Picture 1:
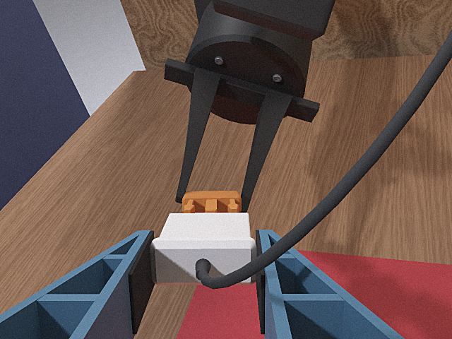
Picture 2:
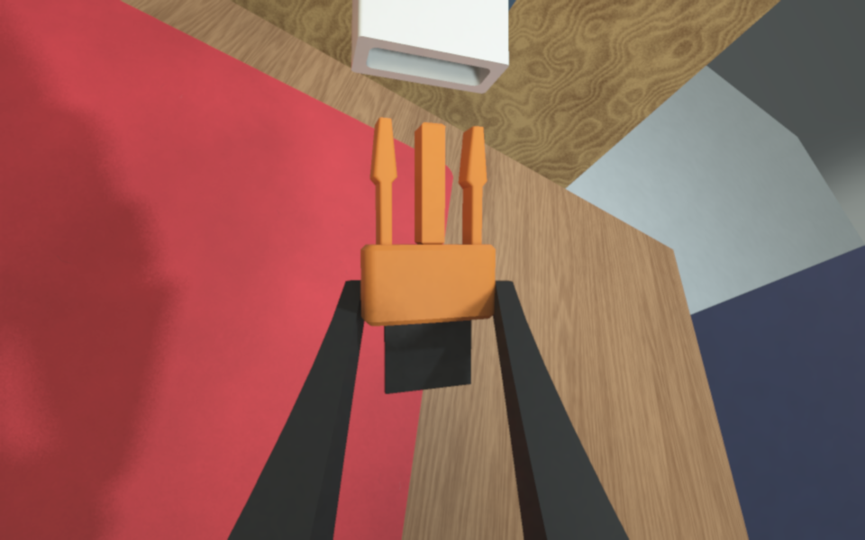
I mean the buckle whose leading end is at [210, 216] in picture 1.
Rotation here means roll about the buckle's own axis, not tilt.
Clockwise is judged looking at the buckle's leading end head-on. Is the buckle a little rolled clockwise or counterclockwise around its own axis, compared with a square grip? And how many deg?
Counterclockwise, 17 degrees

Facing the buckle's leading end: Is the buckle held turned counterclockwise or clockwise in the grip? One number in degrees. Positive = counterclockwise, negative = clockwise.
17

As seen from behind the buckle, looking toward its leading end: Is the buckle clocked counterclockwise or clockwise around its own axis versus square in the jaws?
Clockwise

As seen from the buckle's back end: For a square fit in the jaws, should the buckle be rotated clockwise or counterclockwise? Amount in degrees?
Counterclockwise, 17 degrees
